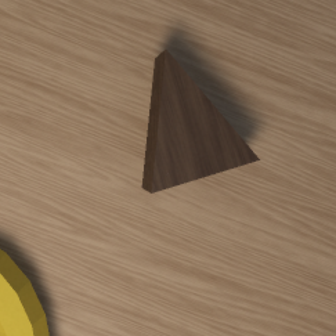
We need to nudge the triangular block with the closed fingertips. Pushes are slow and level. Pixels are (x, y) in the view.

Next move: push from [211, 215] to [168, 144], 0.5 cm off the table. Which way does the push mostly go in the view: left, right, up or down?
up

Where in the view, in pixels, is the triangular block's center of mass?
[185, 134]

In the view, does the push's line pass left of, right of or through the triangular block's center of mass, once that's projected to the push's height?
Left of it

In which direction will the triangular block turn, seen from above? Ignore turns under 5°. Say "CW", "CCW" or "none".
CW
